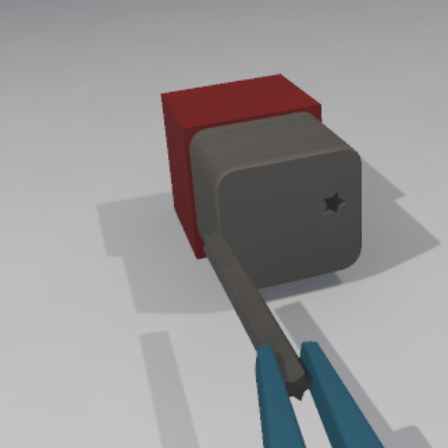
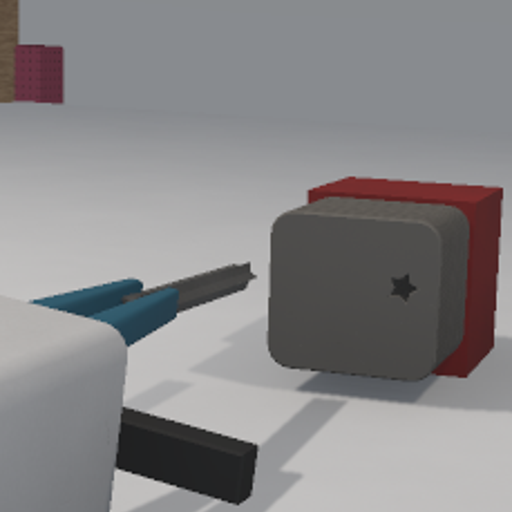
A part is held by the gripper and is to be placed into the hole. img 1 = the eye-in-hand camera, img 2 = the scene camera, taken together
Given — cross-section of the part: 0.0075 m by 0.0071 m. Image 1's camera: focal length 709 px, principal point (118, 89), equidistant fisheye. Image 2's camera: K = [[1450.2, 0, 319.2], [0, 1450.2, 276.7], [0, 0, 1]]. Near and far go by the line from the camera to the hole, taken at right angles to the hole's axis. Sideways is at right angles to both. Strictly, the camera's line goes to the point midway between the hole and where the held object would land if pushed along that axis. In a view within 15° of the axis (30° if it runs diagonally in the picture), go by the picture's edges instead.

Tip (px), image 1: (213, 240)
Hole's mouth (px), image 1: (334, 204)
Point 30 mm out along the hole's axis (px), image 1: (374, 248)
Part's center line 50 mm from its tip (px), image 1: (264, 330)
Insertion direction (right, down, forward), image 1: [-0.11, -0.26, 0.96]
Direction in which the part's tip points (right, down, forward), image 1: [-0.11, -0.22, 0.97]
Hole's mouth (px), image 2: (402, 288)
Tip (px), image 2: (244, 274)
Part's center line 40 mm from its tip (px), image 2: (188, 292)
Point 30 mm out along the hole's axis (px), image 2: (373, 308)
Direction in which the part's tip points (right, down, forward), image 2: [0.29, -0.11, 0.95]
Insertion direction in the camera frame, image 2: [0.29, -0.15, 0.94]
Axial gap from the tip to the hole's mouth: 9 mm
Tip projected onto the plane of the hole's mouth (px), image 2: (256, 269)
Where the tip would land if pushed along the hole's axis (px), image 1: (206, 225)

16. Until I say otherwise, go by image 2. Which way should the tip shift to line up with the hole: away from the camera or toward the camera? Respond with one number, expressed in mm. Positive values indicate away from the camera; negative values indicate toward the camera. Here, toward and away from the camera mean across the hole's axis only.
-34

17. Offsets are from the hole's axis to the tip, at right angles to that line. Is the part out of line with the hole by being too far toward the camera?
No

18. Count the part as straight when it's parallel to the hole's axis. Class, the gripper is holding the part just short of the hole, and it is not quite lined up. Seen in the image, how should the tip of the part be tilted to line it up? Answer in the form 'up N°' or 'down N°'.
up 2.0°

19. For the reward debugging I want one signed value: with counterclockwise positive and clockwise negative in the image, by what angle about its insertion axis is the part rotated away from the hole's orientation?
-6.8°

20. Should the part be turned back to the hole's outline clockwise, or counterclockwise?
counterclockwise

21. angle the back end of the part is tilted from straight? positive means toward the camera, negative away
+1.6°

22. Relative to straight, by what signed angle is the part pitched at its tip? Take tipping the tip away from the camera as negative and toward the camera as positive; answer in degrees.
-1.6°

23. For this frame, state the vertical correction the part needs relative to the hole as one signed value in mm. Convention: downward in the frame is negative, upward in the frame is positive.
-23 mm

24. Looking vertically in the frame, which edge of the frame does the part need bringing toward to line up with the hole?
The bottom edge
